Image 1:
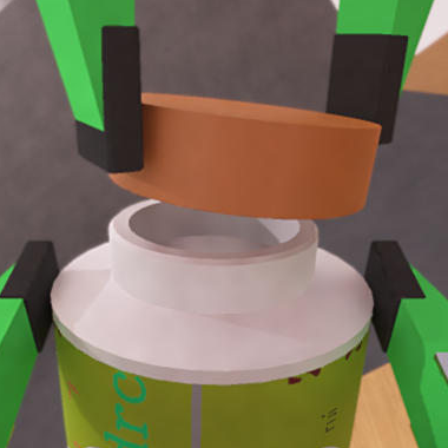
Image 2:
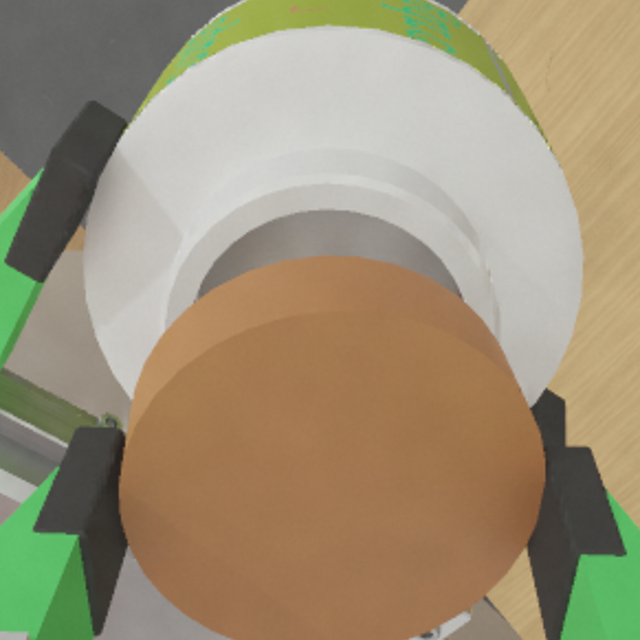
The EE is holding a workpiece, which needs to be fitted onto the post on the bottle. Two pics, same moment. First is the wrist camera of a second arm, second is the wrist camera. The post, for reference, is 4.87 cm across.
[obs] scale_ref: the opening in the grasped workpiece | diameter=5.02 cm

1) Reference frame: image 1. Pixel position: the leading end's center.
(236, 184)
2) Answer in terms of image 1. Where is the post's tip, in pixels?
(214, 220)
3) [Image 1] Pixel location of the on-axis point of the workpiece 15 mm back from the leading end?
(245, 112)
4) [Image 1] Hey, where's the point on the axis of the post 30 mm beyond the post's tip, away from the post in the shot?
(217, 85)
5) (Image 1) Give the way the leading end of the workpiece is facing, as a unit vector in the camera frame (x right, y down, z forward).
[-0.11, 0.93, 0.35]
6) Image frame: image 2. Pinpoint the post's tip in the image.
(329, 346)
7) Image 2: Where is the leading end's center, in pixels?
(325, 437)
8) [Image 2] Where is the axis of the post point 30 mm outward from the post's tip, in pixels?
(322, 465)
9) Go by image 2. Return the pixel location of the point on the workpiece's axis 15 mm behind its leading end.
(334, 501)
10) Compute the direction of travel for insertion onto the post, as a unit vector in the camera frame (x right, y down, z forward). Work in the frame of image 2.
[0.03, -0.60, 0.80]
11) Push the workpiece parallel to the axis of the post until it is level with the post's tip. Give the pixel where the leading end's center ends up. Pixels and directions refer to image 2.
(327, 398)
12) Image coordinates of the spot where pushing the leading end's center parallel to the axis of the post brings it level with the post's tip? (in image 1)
(234, 231)
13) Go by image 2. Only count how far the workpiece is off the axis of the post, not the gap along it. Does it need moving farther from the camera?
No.
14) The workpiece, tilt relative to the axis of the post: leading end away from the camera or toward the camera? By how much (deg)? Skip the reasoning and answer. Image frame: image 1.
toward, 3 deg
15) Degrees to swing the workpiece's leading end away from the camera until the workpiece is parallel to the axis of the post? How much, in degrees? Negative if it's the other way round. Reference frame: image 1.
+3
